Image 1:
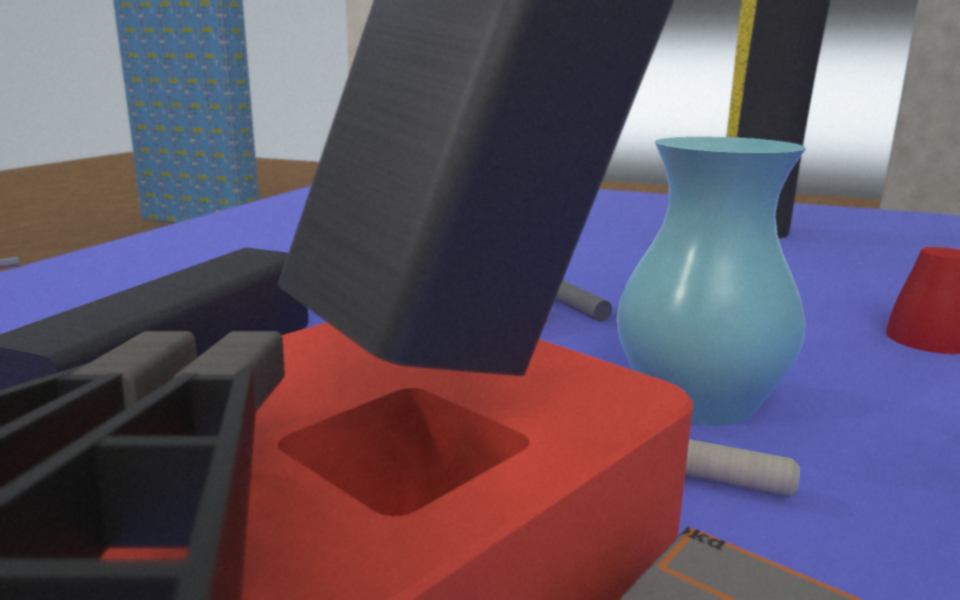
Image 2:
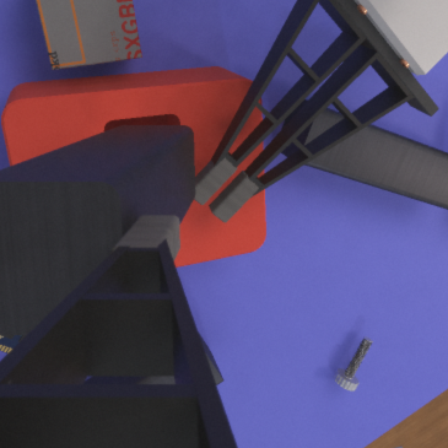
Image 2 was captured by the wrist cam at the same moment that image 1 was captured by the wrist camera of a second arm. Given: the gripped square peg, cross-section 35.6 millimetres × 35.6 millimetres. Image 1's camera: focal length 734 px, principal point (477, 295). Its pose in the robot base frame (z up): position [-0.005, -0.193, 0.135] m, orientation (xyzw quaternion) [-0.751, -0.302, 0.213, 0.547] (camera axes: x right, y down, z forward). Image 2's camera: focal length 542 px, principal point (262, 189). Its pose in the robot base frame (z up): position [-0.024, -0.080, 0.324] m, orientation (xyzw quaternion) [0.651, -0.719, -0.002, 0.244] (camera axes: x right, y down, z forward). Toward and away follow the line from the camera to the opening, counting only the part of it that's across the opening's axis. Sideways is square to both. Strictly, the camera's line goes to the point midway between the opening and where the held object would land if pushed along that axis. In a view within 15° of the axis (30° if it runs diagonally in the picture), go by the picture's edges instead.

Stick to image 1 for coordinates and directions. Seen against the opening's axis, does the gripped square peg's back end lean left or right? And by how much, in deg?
21° right

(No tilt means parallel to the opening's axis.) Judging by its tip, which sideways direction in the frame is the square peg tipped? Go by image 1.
Left

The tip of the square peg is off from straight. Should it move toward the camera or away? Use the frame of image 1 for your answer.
away

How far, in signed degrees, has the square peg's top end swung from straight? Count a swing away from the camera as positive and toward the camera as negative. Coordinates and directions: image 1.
+6°
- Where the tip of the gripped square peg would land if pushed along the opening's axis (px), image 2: (147, 151)
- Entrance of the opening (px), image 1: (404, 441)
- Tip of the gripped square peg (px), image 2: (155, 164)
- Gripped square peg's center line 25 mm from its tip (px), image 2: (143, 174)

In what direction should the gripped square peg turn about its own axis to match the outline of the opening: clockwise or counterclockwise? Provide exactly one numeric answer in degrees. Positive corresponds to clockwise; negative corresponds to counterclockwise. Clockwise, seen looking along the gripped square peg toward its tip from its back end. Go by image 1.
-4

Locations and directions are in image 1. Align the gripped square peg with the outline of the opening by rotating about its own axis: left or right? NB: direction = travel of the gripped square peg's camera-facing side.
Right
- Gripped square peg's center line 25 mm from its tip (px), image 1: (451, 197)
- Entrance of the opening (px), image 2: (146, 153)
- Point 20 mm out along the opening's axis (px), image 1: (402, 343)
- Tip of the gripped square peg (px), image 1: (403, 329)
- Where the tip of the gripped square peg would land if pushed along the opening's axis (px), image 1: (405, 444)
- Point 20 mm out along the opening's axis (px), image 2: (152, 164)
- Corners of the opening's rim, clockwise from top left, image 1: (268, 442), (412, 384), (539, 441), (393, 523)
